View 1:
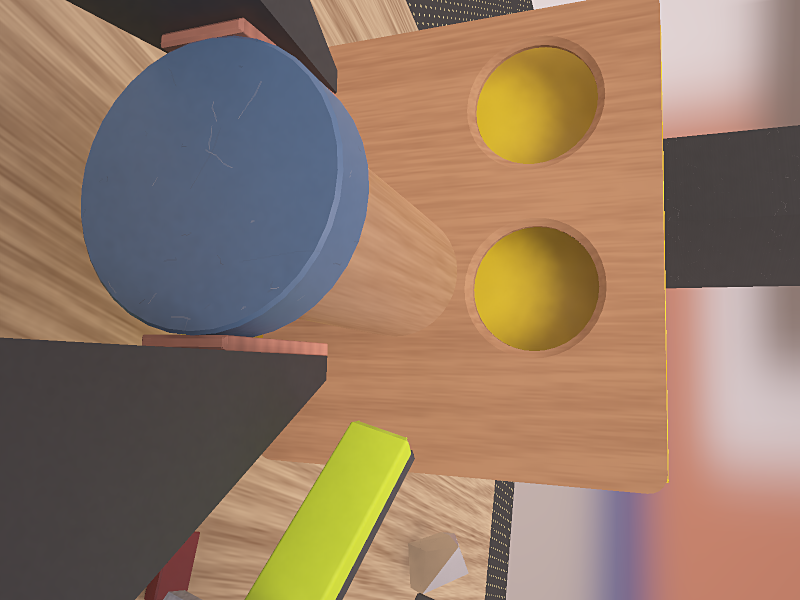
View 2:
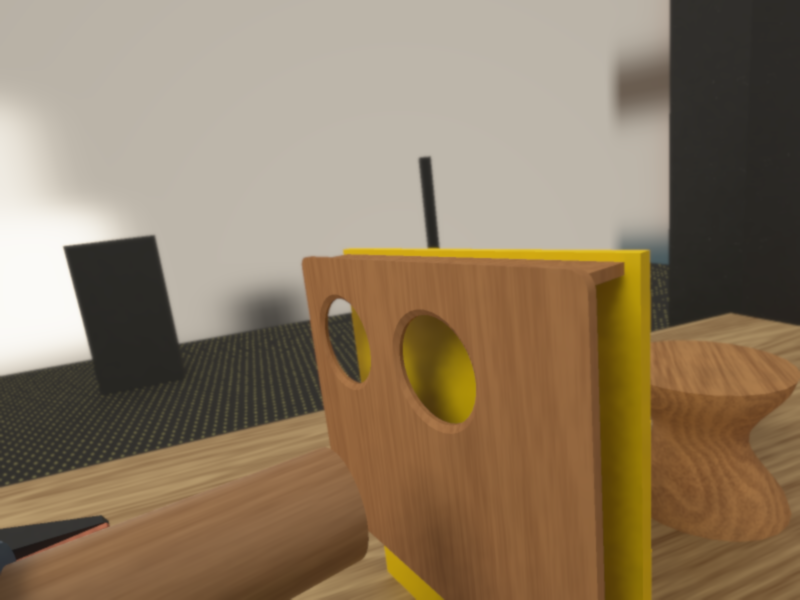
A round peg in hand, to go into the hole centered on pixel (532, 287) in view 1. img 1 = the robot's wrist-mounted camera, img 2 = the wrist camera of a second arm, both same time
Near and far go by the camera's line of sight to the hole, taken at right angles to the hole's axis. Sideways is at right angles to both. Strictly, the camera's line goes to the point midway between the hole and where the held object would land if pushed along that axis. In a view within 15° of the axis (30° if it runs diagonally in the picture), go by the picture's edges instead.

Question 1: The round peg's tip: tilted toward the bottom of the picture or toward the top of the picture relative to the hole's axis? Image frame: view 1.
down

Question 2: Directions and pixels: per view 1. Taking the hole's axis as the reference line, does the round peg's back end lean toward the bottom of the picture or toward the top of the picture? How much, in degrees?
2 degrees up

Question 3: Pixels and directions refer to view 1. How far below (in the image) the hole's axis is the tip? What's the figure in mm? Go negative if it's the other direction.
11.1

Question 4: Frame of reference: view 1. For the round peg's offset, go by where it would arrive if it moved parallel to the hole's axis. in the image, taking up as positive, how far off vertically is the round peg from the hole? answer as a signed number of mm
-11.1 mm

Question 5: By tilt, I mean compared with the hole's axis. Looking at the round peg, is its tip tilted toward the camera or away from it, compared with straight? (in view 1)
away

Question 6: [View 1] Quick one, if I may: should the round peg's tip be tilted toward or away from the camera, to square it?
Toward

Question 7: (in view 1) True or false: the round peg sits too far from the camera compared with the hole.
True

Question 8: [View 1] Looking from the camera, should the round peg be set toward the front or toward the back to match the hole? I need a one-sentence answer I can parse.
It should be set toward the front.
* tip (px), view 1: (395, 273)
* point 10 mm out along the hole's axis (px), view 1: (525, 282)
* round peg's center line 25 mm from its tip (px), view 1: (354, 254)
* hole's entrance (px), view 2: (430, 371)
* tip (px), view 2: (338, 502)
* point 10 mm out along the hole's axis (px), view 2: (404, 382)
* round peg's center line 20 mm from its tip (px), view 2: (265, 536)
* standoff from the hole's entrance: 36.2 mm
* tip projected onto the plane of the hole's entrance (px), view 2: (439, 448)
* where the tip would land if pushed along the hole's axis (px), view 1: (444, 291)

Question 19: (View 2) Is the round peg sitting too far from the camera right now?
Yes

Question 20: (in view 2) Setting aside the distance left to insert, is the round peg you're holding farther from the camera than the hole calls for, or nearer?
Farther
